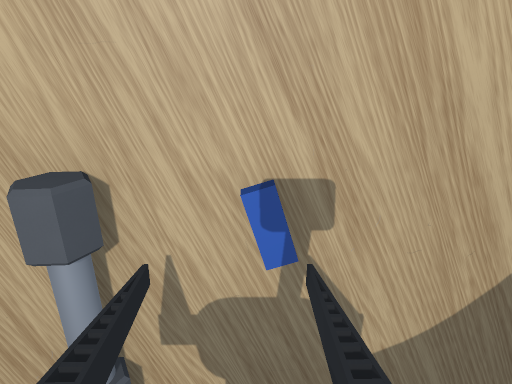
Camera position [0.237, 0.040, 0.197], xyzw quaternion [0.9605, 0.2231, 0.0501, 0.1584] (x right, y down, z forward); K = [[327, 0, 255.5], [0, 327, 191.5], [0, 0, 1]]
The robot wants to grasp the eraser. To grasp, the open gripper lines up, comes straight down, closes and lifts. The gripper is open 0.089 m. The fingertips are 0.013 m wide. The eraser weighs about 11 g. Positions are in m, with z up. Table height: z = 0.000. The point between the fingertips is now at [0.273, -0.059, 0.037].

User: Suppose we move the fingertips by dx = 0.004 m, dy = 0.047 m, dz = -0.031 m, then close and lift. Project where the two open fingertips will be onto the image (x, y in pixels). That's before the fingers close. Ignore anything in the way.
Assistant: [197, 188] and [341, 189]

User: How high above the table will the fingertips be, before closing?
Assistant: 0.006 m

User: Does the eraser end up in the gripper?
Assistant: Yes.

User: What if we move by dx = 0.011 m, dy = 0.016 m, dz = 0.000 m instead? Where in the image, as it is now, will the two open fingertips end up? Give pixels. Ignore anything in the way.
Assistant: [178, 258] and [337, 258]

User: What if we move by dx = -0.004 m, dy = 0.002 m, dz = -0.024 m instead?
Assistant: [154, 248] and [295, 248]

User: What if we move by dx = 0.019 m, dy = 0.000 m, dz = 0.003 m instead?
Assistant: [179, 289] and [336, 289]
